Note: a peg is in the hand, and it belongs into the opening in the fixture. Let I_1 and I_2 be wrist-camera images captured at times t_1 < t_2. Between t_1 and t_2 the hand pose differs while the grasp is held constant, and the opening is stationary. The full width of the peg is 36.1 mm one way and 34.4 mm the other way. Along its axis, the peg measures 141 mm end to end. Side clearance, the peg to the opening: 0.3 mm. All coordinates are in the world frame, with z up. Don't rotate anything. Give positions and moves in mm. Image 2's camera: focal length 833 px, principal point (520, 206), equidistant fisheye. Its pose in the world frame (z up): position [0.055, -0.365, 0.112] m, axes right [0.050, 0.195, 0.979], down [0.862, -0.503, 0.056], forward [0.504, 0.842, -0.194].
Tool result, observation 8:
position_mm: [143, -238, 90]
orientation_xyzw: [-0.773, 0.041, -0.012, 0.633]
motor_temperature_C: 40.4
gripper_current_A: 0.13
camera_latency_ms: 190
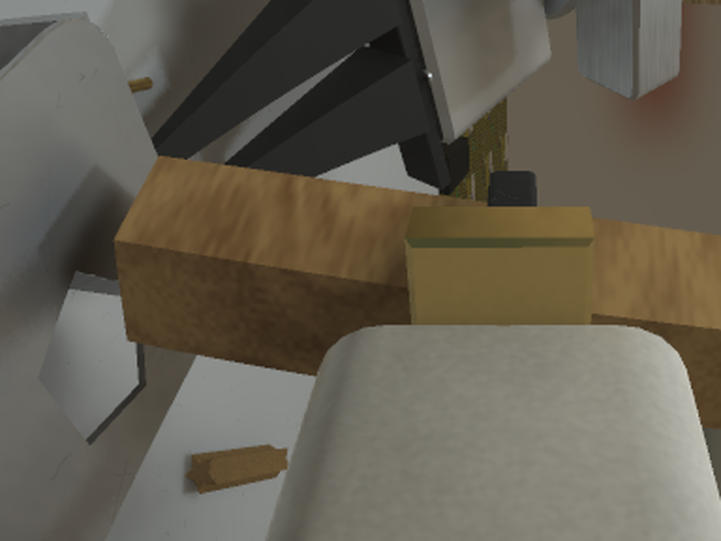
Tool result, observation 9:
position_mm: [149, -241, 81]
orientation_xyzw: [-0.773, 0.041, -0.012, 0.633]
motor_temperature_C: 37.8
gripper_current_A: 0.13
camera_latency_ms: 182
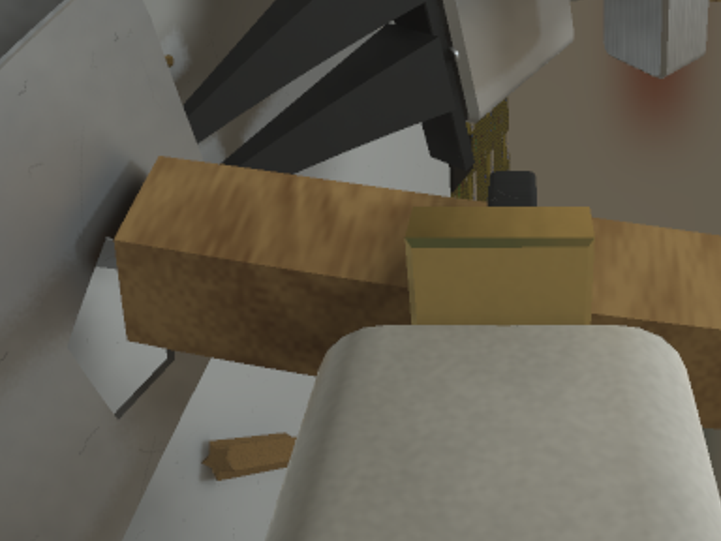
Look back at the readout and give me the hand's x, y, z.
[149, -241, 81]
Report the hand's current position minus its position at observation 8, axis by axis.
[6, -3, -9]
